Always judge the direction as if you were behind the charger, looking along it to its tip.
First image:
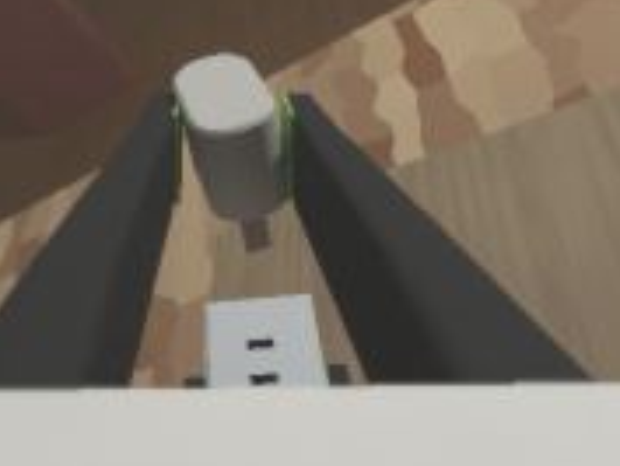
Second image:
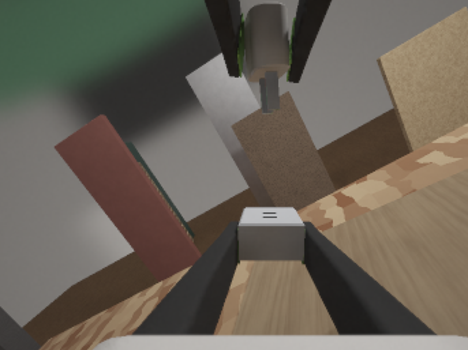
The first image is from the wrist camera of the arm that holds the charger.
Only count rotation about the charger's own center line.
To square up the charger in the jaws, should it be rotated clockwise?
Yes
